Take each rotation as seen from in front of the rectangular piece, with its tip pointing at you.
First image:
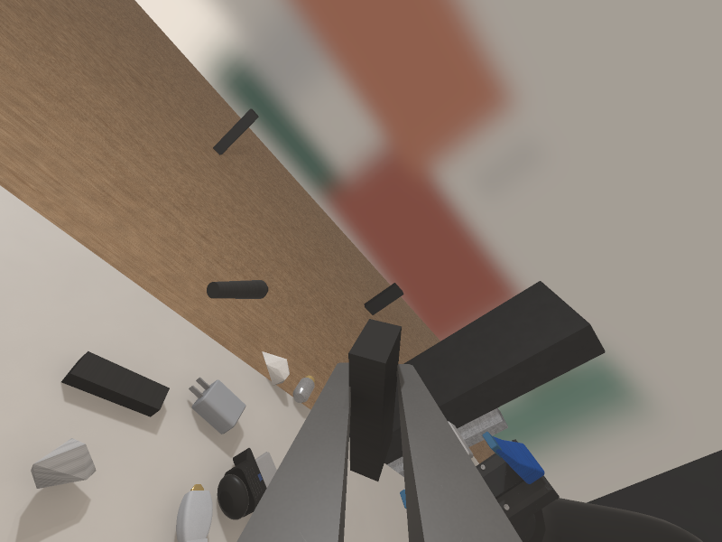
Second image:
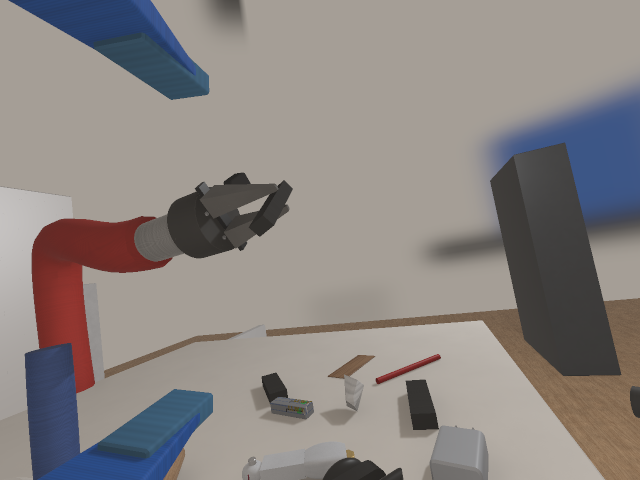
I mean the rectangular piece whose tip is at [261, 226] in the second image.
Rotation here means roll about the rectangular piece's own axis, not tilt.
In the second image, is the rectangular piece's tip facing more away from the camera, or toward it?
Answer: toward
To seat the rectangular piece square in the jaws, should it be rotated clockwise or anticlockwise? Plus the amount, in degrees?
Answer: clockwise, 20°
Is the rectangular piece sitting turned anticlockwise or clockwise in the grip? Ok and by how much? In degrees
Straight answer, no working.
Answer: anticlockwise, 20°
